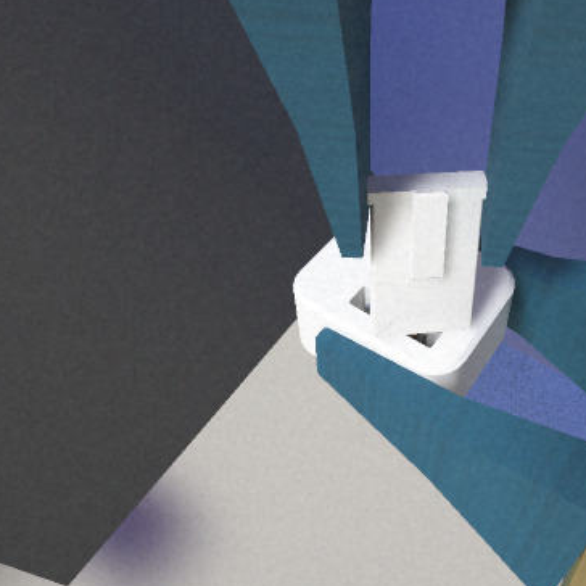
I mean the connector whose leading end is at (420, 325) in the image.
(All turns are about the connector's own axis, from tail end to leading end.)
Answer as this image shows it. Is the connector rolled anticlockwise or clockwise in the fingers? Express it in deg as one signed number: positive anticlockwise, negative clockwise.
12
